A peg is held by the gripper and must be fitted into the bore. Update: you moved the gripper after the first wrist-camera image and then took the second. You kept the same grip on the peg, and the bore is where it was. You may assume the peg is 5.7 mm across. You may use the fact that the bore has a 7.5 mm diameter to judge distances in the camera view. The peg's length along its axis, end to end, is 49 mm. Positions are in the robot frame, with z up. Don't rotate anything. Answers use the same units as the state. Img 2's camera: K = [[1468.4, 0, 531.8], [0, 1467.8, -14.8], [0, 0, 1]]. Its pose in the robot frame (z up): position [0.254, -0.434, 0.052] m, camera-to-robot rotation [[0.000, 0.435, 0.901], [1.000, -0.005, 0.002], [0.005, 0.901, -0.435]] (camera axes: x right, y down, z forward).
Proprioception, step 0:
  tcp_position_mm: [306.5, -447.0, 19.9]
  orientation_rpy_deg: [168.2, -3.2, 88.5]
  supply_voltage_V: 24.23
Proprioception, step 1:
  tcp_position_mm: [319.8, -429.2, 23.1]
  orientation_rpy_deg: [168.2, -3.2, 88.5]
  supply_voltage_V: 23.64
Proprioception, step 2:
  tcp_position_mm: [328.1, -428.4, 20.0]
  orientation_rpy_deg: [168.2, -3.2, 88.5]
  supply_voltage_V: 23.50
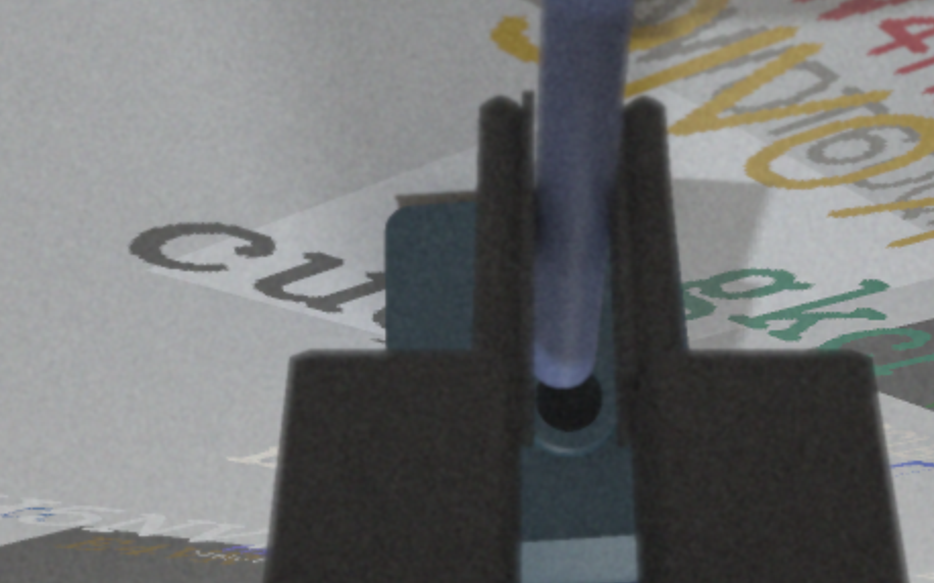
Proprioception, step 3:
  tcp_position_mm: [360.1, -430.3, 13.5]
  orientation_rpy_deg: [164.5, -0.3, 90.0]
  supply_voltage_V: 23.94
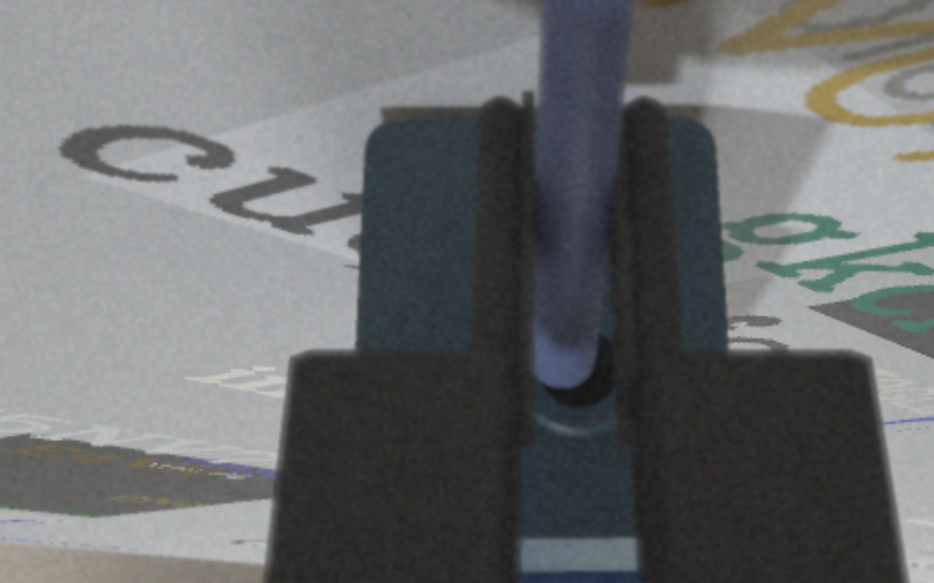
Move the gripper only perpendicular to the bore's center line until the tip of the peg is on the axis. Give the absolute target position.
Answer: [360.1, -428.7, 13.1]

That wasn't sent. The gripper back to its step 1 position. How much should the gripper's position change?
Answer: [-40.3, 1.1, 9.6]

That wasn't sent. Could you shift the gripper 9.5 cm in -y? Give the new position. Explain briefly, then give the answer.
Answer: Now at [360.1, -430.3, 13.5]
Move by [0.0, -95.0, 0.0]
x: 360.1 + 0.0 = 360.1
y: -430.3 - 95.0 = -525.3
z: 13.5 + 0.0 = 13.5
So: [360.1, -525.3, 13.5]

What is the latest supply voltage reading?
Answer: 23.94 V
